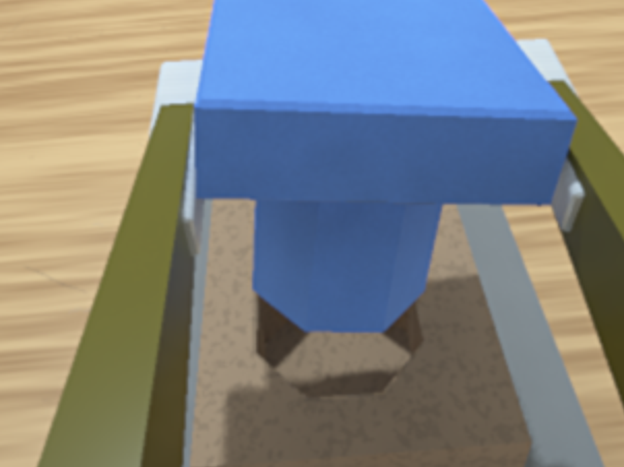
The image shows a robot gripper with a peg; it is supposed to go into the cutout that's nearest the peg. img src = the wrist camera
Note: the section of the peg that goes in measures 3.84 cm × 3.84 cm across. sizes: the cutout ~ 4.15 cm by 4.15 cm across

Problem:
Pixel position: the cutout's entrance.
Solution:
[336, 313]
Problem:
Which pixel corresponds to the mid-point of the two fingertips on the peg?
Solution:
[355, 69]
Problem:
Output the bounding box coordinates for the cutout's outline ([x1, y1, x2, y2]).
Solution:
[256, 247, 421, 395]
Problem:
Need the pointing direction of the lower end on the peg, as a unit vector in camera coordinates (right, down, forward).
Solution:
[-0.07, 0.88, 0.47]
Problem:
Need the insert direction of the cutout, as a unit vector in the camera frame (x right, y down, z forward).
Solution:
[0.06, 0.80, 0.59]
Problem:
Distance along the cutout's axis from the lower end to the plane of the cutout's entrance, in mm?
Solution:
24.2 mm
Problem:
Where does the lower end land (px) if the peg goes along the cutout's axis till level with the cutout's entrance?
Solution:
[338, 324]
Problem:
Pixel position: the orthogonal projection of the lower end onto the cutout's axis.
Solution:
[334, 253]
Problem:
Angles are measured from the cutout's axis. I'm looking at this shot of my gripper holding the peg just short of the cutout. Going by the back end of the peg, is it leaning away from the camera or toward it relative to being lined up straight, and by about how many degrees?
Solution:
Away from the camera, 8°
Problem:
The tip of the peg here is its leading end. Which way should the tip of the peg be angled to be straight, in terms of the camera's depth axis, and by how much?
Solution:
Away from the camera, 8°
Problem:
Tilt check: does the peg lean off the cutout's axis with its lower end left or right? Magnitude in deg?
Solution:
7° left
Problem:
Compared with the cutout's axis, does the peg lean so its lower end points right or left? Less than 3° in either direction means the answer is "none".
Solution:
Left
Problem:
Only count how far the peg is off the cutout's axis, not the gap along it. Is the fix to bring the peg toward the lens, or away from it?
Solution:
Away from the lens, 3.0 mm.
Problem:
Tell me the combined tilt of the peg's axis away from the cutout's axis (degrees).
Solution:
11
